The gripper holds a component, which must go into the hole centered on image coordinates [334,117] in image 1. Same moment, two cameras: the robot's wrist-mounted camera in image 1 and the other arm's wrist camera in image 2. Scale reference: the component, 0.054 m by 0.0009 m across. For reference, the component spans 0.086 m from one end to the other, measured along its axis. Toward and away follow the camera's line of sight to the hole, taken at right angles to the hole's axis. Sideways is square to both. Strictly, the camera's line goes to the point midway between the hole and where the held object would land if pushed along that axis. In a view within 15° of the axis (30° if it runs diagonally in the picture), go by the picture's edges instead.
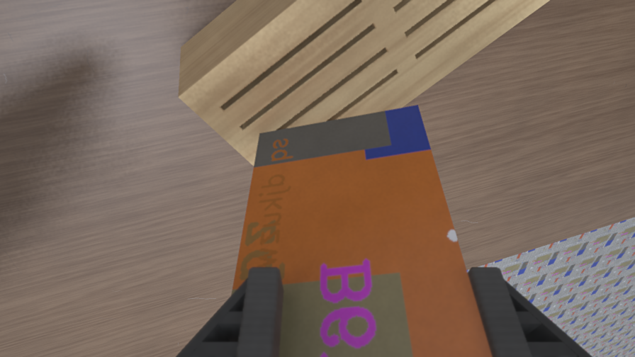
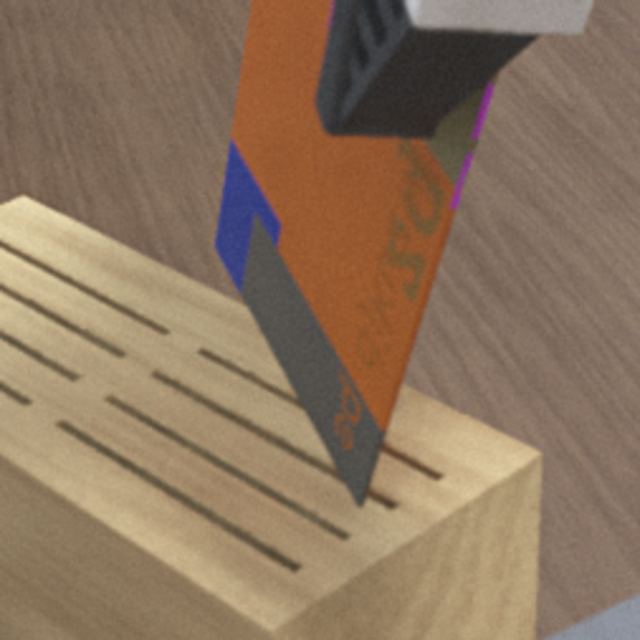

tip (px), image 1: [335, 120]
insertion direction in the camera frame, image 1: [-0.29, -0.58, 0.76]
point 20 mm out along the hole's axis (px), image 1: [354, 146]
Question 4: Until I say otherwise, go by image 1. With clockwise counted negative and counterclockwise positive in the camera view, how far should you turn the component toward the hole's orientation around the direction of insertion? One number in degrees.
+18°
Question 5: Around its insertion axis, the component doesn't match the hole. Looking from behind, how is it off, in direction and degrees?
Clockwise by 18°
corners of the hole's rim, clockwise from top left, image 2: [196, 351], [205, 347], [442, 473], [434, 478]
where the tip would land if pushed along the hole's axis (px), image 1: [328, 108]
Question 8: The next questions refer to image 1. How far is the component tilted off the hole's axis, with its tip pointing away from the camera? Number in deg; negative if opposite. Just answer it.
-1
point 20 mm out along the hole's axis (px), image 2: [302, 291]
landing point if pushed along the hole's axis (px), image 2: [290, 421]
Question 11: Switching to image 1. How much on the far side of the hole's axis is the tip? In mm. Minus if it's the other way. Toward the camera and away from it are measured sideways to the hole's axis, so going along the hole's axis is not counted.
-4.7
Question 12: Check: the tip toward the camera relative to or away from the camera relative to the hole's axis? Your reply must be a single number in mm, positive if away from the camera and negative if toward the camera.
-4.7
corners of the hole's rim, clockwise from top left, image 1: [275, 159], [395, 70], [397, 74], [278, 162]
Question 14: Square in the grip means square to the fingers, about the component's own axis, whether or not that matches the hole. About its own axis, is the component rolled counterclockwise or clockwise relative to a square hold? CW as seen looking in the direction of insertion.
counterclockwise
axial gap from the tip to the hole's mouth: 8.8 mm
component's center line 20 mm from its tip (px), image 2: [307, 270]
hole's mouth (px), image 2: [312, 409]
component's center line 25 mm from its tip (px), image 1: [338, 175]
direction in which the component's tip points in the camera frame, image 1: [0.00, -0.75, 0.67]
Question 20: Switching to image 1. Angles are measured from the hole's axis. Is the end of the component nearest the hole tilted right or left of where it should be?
right
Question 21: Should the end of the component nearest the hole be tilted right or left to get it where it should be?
left
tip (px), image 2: [285, 371]
